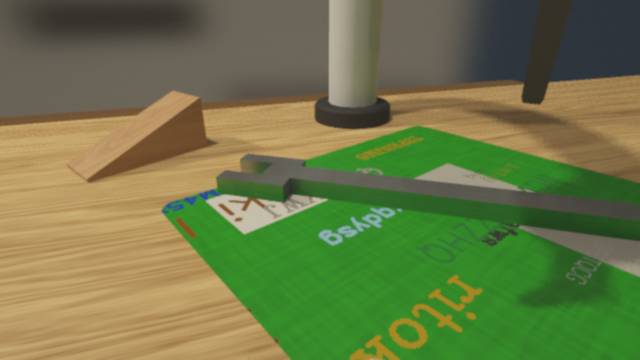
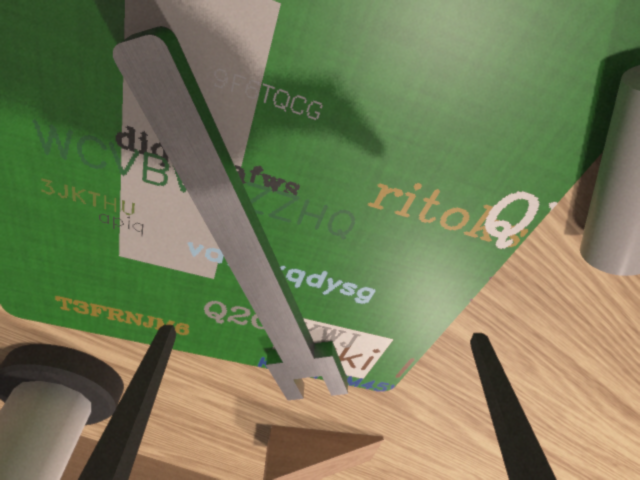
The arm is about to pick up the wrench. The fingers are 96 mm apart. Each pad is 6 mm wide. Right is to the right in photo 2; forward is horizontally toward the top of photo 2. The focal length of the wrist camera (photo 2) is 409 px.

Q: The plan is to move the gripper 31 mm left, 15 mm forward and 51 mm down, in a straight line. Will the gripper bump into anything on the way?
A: No.

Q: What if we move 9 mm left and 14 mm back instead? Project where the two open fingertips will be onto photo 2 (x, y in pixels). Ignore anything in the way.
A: [159, 354] and [435, 361]

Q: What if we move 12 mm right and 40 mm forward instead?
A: [185, 236] and [555, 244]
